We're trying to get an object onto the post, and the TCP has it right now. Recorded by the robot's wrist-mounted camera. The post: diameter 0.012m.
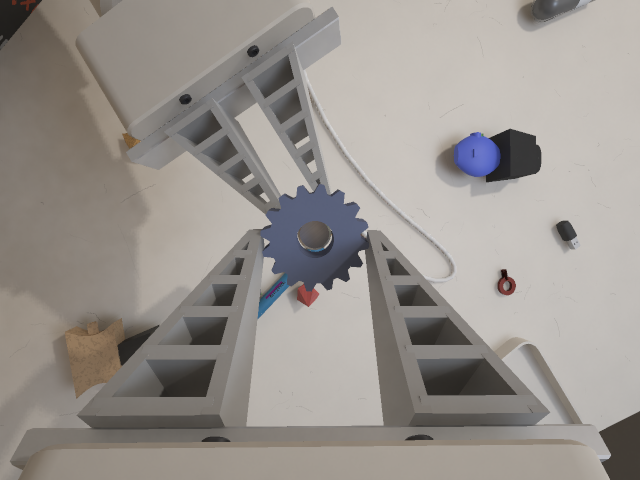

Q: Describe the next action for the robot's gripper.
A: It's lined up and straight, so push it straight on.
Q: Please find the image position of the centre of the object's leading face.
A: (314, 234)
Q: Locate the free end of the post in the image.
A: (314, 234)
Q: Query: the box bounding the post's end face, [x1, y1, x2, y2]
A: [299, 219, 329, 248]
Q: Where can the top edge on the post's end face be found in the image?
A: (314, 219)
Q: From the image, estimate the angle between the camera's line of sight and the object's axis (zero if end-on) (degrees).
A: 9.9°
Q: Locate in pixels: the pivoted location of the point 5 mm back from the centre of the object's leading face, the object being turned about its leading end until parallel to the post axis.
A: (315, 237)
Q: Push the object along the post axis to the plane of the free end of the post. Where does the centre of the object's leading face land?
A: (314, 234)
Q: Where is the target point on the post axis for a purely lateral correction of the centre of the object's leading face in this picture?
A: (314, 234)
